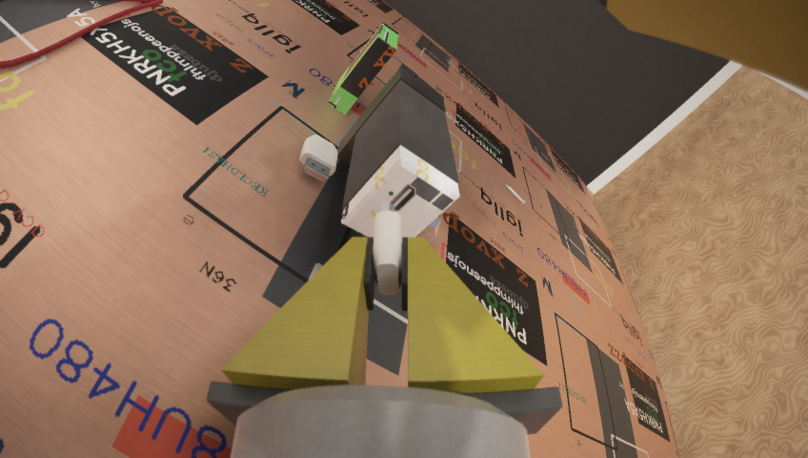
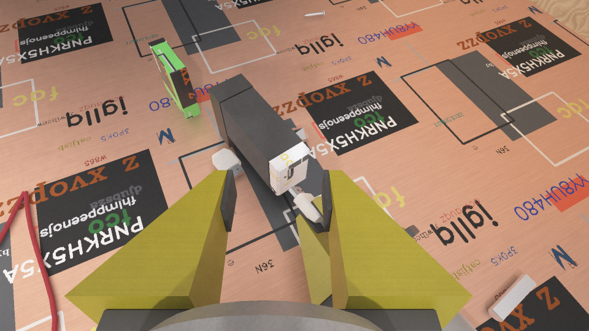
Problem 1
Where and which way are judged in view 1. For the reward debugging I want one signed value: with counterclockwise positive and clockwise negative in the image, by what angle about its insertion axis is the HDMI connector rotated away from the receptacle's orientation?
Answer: 38°

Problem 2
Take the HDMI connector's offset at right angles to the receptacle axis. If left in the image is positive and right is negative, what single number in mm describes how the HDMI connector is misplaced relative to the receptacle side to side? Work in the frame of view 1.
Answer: +4.8 mm

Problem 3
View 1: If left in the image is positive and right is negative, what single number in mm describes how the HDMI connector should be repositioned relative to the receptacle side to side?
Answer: -4.8 mm

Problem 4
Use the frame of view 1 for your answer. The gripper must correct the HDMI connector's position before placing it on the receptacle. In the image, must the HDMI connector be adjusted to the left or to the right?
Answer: To the right

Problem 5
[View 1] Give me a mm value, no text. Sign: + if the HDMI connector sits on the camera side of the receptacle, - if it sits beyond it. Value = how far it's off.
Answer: 1.0

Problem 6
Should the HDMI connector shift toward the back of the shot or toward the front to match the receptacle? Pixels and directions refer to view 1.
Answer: Toward the back
